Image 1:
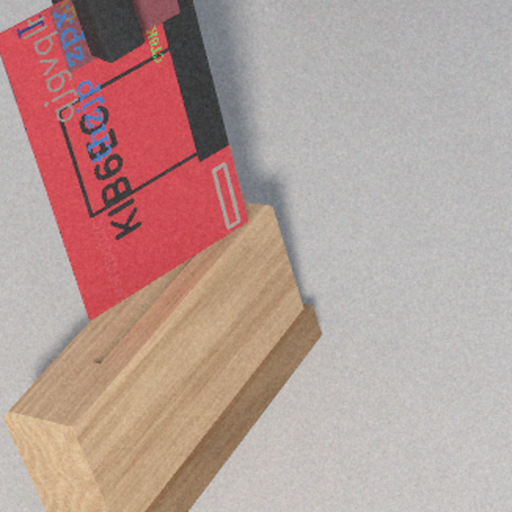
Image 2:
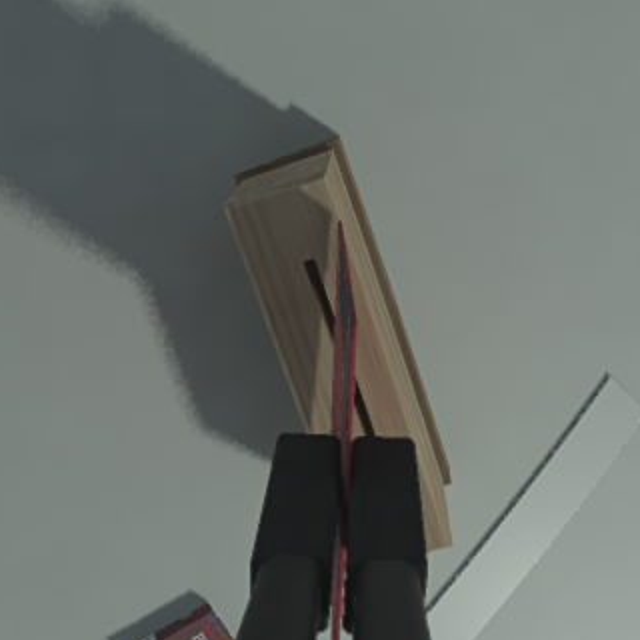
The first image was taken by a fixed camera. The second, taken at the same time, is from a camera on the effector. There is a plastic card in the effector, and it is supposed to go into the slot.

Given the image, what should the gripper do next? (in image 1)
Swing the plastic card's rear end 3 degrees left, pivoting on its tip. Turn it 20 degrees counterclockwise, as seen from its rear end. Shift the plastic card 6 mm left and 6 mm closer to the camera. Then slide it straight in.
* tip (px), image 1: [170, 269]
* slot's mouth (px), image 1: [155, 296]
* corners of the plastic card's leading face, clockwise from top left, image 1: [93, 317], [242, 223], [244, 224], [95, 318]
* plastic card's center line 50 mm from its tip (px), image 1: [125, 113]
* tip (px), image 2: [335, 341]
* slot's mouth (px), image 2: [348, 373]
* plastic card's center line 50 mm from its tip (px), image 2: [340, 421]
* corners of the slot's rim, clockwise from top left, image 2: [303, 261], [314, 258], [390, 477], [379, 480]
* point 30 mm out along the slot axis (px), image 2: [345, 425]
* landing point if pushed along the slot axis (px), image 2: [336, 338]
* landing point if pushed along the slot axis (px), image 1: [173, 276]
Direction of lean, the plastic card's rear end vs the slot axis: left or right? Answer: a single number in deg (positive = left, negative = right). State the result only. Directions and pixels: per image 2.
-2
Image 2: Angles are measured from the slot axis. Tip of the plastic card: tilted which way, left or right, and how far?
2° to the left
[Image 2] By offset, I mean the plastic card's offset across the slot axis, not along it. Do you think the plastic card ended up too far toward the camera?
Yes
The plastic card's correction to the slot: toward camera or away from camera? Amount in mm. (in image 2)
Away from camera, 8 mm.
